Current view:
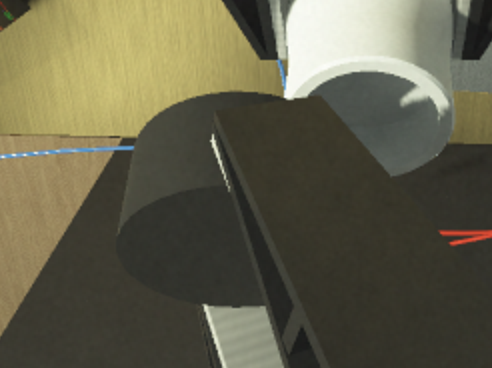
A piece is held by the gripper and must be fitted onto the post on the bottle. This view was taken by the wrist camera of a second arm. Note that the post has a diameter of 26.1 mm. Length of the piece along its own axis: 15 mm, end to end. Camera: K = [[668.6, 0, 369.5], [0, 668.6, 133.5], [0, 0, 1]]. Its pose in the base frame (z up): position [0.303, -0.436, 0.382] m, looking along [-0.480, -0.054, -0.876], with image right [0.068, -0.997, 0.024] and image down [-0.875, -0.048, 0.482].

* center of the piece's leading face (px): (244, 163)
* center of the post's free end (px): (368, 125)
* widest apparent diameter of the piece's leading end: 216 px
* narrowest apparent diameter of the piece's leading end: 131 px
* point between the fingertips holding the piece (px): (247, 202)
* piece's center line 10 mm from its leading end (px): (241, 223)
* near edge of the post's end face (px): (380, 61)
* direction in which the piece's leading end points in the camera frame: [-0.08, -0.76, 0.64]
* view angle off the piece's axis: 52°
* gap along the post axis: 8 mm
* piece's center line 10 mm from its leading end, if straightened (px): (234, 220)
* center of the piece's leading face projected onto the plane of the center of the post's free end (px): (252, 121)
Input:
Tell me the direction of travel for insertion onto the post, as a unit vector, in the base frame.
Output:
[0.30, -0.01, -0.96]
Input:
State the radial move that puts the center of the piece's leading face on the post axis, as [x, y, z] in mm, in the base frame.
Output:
[0.4, -17.4, 0.3]
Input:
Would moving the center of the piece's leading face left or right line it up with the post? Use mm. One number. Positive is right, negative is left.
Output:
17
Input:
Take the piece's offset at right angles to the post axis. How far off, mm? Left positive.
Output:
17 mm
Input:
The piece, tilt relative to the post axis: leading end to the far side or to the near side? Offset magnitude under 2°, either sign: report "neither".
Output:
near side
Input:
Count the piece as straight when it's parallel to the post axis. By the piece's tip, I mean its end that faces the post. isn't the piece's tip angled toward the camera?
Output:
yes
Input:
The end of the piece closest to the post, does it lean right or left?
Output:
It leans left.
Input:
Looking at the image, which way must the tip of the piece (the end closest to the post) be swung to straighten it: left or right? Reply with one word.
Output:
right
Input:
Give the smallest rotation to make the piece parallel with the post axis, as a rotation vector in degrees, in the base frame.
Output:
[-5, 4, -2]
